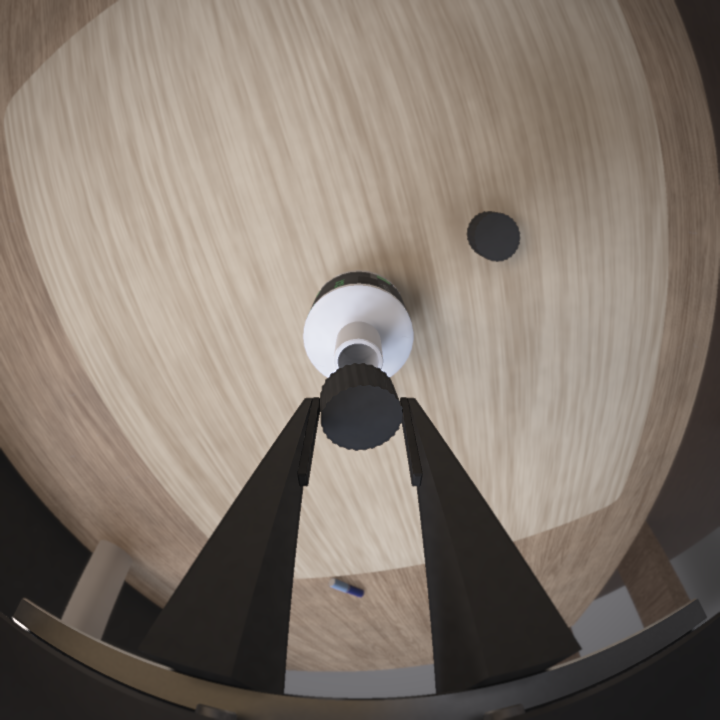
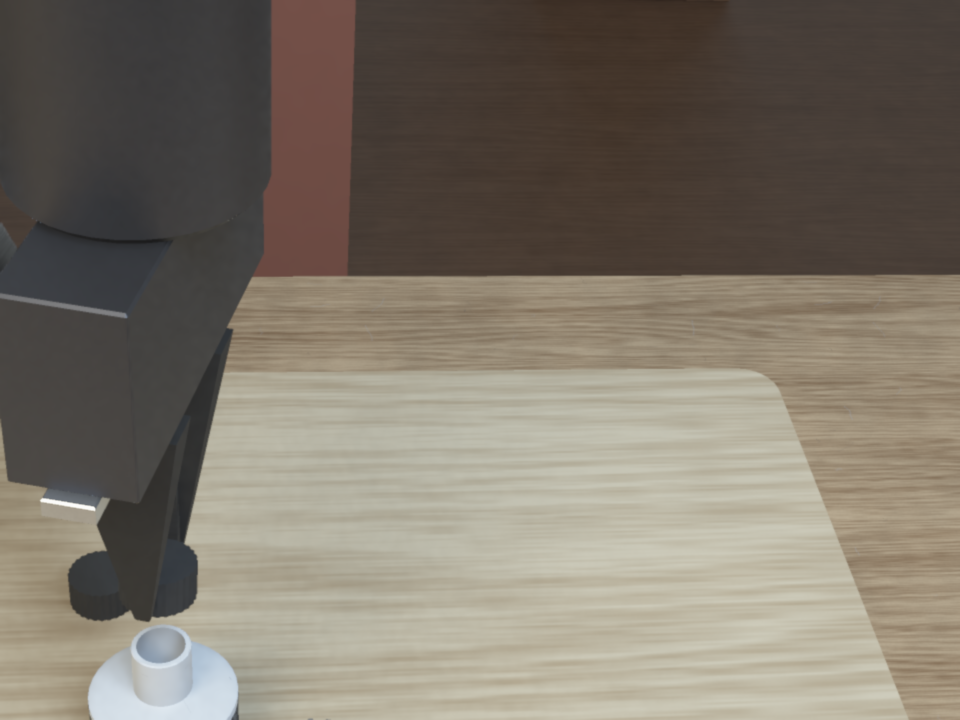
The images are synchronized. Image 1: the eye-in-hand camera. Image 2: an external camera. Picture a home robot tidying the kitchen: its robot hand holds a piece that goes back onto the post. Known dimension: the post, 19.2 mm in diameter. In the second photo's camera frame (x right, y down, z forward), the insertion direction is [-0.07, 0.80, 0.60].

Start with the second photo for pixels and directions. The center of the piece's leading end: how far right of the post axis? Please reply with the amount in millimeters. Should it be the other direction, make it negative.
0.0
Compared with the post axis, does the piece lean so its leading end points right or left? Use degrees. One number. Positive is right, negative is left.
-3
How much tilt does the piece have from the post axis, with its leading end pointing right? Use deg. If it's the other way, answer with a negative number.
-3
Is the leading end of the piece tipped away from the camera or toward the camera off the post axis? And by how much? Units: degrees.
Toward, 6°
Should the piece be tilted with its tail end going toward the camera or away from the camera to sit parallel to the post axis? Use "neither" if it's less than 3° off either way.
Toward
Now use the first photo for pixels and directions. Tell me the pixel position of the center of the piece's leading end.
(357, 396)
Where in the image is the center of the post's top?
(358, 362)
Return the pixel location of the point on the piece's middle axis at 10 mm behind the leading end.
(361, 414)
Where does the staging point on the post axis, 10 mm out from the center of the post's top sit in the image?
(358, 375)
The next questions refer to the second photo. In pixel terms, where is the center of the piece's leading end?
(158, 593)
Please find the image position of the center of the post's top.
(160, 645)
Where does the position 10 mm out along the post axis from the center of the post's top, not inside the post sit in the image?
(159, 623)
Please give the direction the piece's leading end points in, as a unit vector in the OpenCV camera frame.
[-0.10, 0.86, 0.50]
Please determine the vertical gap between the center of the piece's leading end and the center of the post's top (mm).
23.2 mm
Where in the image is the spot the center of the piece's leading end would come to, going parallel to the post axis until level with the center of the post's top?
(161, 645)
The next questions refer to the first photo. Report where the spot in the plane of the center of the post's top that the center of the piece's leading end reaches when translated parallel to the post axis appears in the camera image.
(357, 362)
